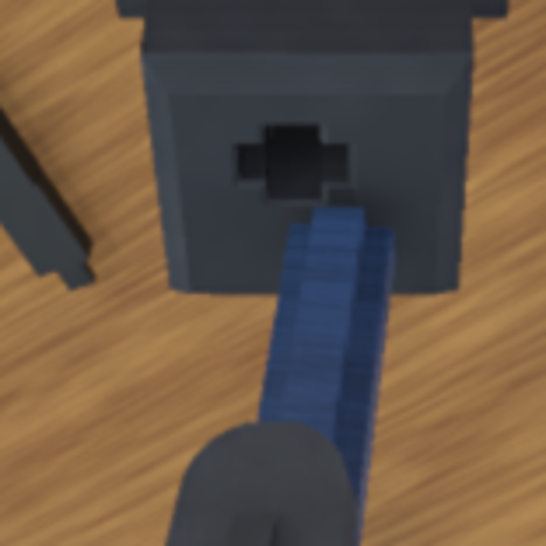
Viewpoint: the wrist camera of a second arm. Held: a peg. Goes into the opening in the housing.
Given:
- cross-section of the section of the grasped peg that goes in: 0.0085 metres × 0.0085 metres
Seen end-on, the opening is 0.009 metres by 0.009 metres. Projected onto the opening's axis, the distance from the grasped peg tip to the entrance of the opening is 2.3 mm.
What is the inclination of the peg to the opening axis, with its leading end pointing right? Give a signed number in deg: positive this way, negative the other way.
6
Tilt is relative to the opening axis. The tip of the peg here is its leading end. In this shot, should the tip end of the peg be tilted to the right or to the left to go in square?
It should be tilted to the left.
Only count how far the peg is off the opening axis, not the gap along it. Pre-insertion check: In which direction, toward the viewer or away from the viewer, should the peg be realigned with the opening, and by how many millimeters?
Toward the viewer, 6.6 mm
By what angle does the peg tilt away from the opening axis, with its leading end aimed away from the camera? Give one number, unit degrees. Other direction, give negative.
0
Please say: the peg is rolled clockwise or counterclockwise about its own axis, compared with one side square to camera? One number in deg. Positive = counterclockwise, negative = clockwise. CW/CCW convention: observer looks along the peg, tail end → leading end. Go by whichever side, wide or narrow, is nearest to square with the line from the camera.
10
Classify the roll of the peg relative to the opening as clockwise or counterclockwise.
Counterclockwise
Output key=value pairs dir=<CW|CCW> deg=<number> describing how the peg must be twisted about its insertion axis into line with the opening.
dir=CW deg=4
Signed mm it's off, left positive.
-4.2 mm
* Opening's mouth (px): [293, 166]
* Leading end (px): [343, 241]
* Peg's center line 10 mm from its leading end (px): [329, 338]
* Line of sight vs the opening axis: 48°
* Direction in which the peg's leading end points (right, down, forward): [0.10, -0.69, 0.72]
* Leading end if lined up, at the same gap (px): [292, 187]
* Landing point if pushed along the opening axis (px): [343, 220]
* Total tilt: 6°
